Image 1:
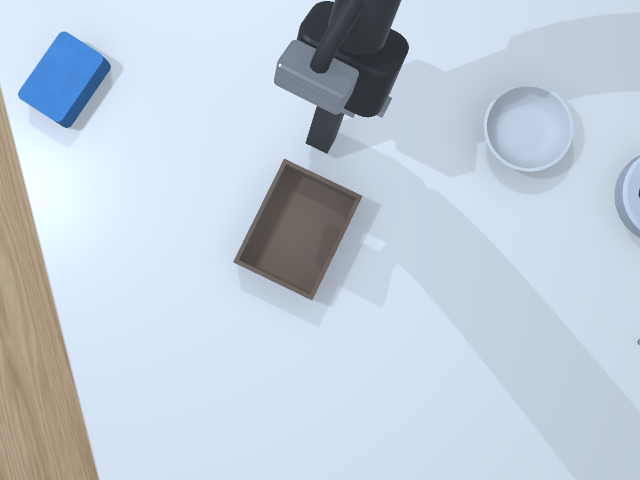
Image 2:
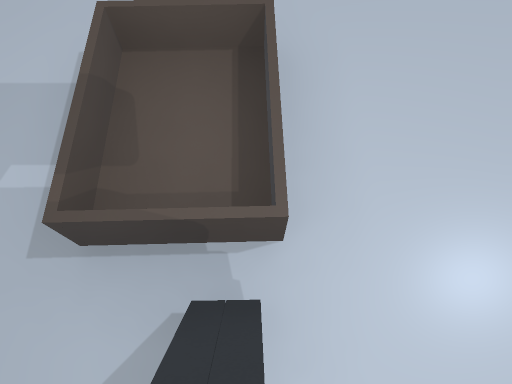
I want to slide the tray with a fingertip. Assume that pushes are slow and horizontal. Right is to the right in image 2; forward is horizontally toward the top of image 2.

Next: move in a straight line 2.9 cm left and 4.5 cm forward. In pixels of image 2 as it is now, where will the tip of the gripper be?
(157, 204)

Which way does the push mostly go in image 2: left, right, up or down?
up

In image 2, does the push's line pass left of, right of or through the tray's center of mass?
Left of it

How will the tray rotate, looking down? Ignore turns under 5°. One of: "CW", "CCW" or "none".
CW
